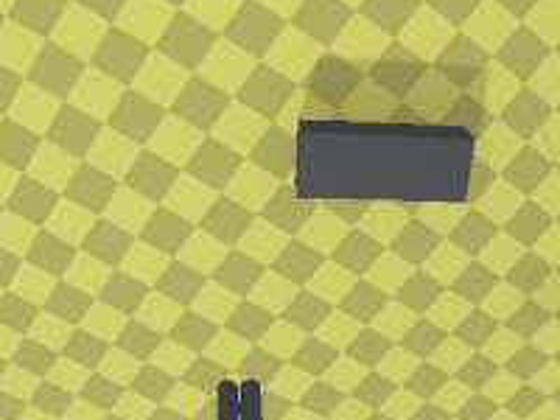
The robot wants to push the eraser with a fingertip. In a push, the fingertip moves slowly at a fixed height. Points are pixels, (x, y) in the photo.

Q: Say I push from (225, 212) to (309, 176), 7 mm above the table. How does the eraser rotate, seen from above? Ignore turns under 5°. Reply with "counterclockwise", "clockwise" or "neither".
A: neither
